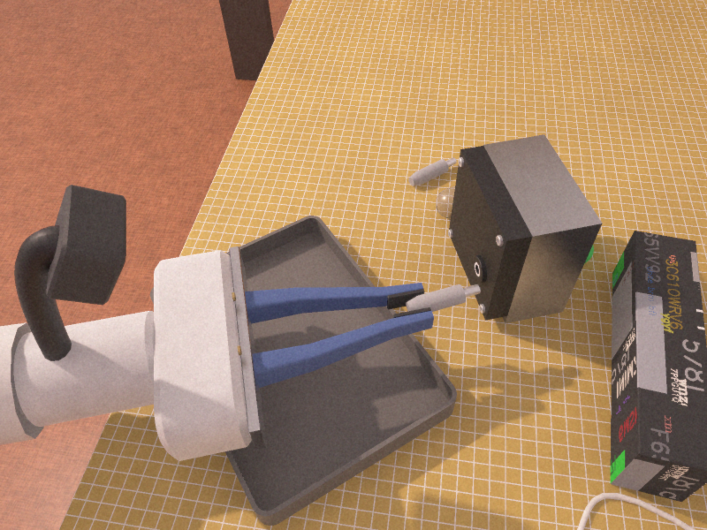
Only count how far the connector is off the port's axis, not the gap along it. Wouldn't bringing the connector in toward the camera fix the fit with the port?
No

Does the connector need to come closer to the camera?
No.

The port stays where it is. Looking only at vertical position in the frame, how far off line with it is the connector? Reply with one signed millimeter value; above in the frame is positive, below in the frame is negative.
-11.4 mm

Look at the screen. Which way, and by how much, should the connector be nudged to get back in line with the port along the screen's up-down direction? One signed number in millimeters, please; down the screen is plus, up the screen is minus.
-11.4 mm

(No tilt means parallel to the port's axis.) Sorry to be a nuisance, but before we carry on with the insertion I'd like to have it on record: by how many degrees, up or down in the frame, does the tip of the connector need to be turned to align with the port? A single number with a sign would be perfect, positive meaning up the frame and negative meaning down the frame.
-4°

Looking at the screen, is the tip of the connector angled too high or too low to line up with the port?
Too high

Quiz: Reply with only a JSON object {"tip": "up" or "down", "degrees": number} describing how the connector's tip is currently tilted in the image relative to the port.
{"tip": "up", "degrees": 4}
